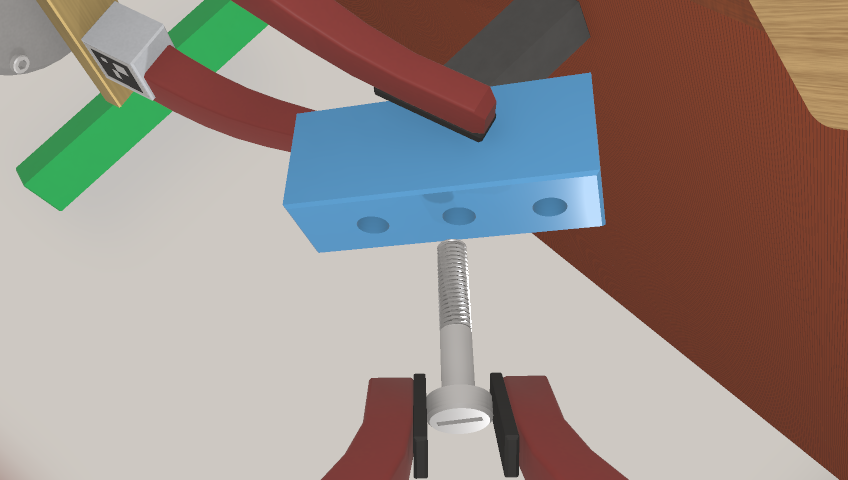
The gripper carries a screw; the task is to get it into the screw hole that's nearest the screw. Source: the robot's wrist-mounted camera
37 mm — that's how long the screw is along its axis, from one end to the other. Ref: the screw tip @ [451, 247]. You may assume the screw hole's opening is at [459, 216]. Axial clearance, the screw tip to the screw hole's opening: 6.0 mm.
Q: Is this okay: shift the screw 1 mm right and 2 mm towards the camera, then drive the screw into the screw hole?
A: Not yet. Swing the screw's rear end 3.2 degrees left and 7.2 degrees away from the camera, pivoting on its leading end. Then make that move, and slide it straight in.
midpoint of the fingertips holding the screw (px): [457, 390]
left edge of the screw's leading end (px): [437, 247]
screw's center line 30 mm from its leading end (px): [458, 385]
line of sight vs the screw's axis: 52.8 degrees
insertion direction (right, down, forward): [0.04, -0.86, 0.51]
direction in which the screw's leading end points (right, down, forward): [-0.01, -0.79, 0.61]
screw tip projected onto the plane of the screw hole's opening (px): [452, 221]
